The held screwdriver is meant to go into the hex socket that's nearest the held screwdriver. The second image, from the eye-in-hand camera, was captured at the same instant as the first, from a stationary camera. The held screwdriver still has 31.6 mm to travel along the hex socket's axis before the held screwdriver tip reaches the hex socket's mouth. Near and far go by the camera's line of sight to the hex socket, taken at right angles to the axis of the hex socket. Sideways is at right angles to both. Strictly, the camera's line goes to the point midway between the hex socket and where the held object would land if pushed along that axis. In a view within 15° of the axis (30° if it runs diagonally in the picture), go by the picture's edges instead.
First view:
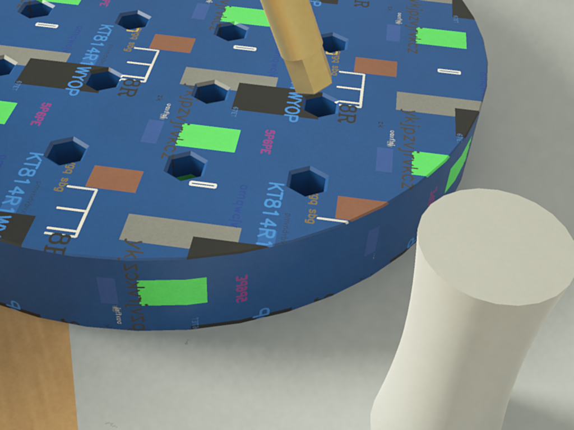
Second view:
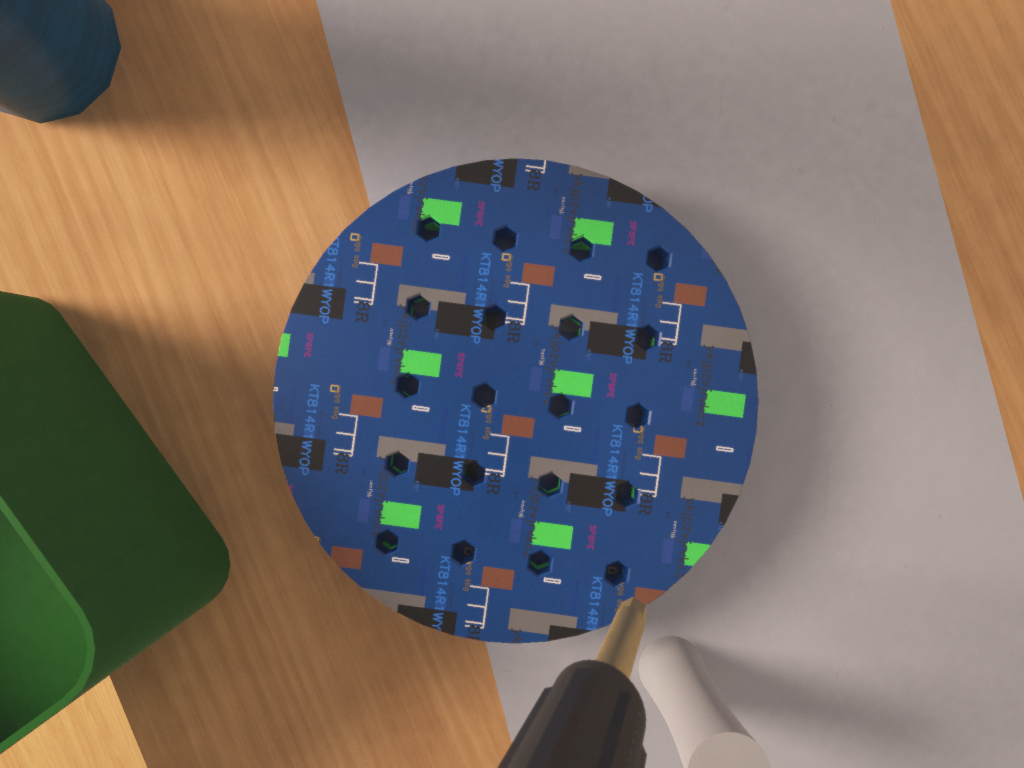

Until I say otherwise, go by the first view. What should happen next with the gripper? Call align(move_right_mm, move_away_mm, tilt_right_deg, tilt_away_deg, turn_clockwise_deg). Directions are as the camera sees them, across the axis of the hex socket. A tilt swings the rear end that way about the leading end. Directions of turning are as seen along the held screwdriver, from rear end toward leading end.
align(0.5, 1.1, 21, -2, 8)
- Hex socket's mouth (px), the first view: [307, 180]
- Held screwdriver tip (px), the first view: [314, 84]
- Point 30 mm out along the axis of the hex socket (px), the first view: [316, 87]
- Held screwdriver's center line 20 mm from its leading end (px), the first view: [288, 9]
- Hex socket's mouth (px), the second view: [617, 574]
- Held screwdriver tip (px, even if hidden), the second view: [633, 610]
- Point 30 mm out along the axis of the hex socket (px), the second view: [634, 605]
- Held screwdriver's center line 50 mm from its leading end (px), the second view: [608, 678]
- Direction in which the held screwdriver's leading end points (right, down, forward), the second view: [0.36, 0.06, 0.93]
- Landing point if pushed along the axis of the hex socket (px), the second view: [615, 576]
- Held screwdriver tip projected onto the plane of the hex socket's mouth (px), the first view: [305, 183]
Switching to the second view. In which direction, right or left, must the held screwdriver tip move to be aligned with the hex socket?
Right
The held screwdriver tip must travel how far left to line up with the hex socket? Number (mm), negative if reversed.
-1.0
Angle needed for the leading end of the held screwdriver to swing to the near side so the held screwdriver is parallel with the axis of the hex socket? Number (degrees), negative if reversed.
+13
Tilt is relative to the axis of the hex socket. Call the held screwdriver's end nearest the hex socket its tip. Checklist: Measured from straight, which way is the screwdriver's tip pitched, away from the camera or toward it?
The tip is pitched 13° away from the camera.
